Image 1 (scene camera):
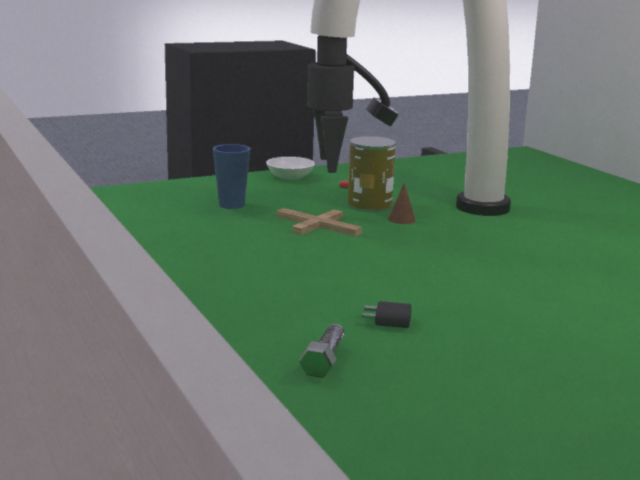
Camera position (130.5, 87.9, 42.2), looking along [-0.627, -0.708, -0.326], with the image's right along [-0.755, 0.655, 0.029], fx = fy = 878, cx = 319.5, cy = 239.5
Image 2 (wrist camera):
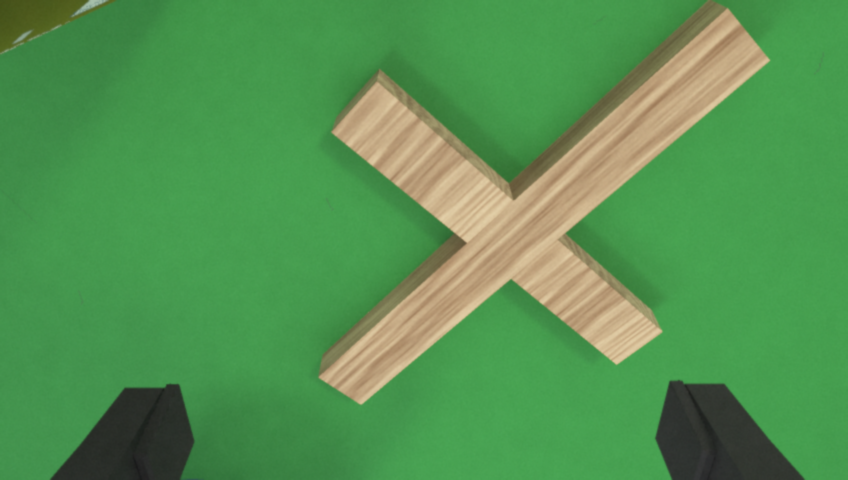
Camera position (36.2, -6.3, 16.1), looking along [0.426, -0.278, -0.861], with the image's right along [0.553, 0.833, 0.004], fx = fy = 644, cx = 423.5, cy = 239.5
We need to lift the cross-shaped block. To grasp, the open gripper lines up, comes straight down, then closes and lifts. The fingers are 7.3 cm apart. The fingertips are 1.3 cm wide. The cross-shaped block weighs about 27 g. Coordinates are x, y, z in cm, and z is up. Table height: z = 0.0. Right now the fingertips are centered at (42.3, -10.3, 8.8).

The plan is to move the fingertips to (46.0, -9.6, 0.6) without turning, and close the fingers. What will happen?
It's held firmly, and lifts cleanly.

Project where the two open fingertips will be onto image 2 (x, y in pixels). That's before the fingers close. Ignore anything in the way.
(388, 264) and (644, 262)

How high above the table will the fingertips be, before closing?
0.6 cm

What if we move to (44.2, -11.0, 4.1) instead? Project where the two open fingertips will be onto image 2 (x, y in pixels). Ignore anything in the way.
(288, 319) and (601, 316)
